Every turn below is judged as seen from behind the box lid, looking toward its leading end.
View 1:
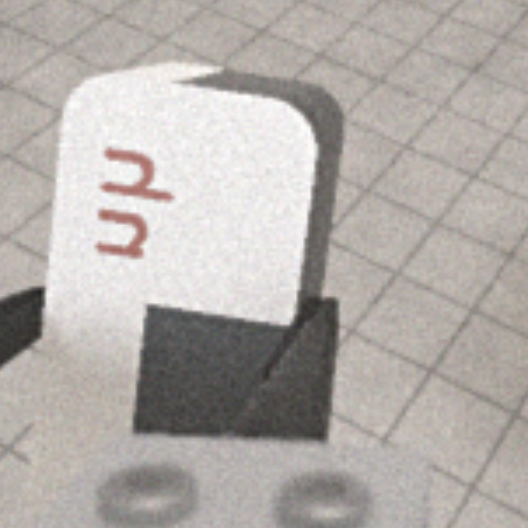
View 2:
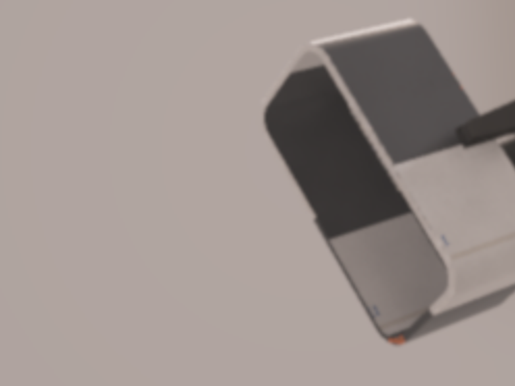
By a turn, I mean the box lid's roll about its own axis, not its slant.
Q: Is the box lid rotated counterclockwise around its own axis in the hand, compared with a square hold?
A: No

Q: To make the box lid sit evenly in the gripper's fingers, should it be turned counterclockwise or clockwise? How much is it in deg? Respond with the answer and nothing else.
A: 7 degrees counterclockwise
